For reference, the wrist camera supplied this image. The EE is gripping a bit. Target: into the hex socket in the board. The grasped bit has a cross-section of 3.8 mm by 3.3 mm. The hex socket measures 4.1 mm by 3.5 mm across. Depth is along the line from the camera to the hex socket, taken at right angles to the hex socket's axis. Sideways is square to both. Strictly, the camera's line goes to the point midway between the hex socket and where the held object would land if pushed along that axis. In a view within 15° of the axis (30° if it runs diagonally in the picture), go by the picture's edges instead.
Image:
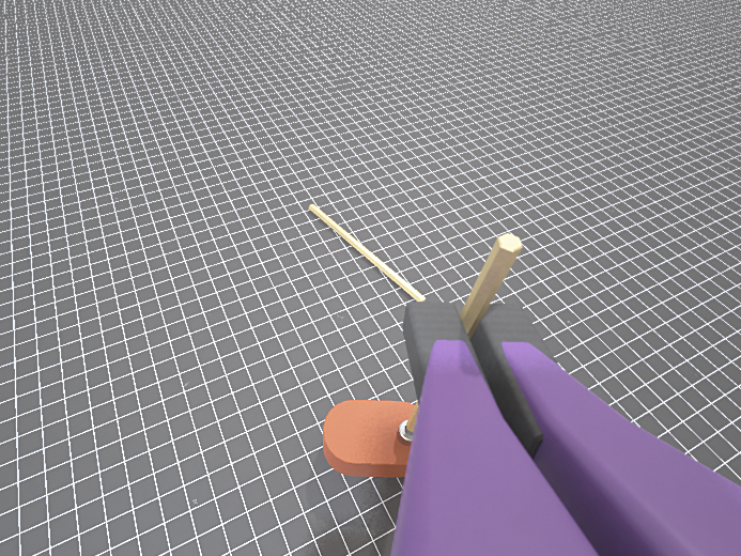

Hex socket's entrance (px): [410, 429]
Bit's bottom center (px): [411, 426]
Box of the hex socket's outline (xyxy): [404, 423, 416, 435]
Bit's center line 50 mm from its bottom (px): [454, 346]
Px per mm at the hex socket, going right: 3.3
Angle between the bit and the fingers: 71°
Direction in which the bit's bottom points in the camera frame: [-0.02, 0.60, 0.80]
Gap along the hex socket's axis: 2.7 mm
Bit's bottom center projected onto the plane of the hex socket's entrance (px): [410, 429]
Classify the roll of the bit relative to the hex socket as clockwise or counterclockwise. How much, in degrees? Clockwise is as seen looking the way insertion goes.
0°
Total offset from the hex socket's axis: 0.0 mm
